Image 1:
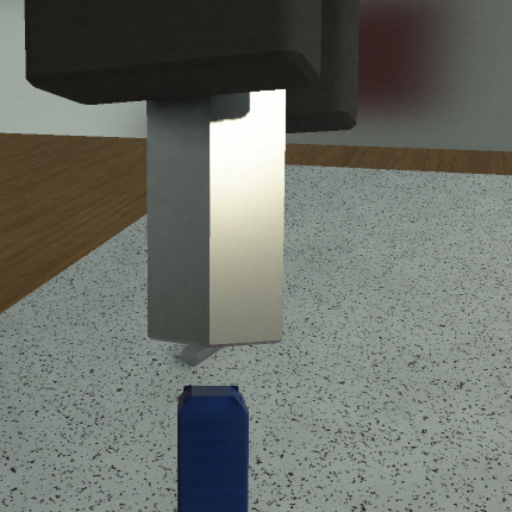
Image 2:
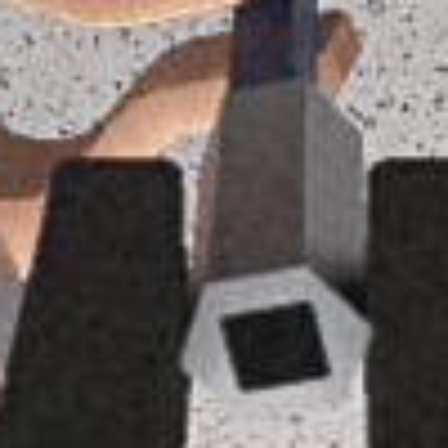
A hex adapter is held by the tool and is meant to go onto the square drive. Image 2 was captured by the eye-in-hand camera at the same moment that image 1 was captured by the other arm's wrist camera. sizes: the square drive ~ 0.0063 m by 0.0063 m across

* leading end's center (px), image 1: (218, 335)
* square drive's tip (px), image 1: (211, 390)
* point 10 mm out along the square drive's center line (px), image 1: (212, 283)
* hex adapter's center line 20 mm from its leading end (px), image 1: (219, 116)
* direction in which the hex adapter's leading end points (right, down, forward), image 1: [0.00, 1.00, 0.08]
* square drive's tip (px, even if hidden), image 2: (272, 114)
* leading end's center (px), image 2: (280, 146)
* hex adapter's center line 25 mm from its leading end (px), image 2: (276, 312)
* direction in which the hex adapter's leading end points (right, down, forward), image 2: [0.00, -0.49, 0.87]
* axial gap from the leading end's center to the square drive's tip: 0.51 cm
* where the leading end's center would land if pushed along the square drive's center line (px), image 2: (281, 118)
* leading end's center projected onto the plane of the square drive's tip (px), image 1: (217, 389)
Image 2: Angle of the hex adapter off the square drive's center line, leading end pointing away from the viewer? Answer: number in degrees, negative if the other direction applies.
0
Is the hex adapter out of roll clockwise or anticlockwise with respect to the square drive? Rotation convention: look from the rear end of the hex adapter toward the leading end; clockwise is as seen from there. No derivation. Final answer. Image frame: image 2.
clockwise
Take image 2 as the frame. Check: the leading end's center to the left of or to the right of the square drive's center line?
right
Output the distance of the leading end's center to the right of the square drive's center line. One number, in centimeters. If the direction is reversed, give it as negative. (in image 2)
0.08
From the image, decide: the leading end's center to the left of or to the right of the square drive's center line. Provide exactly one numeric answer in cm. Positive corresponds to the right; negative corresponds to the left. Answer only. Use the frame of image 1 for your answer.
0.05
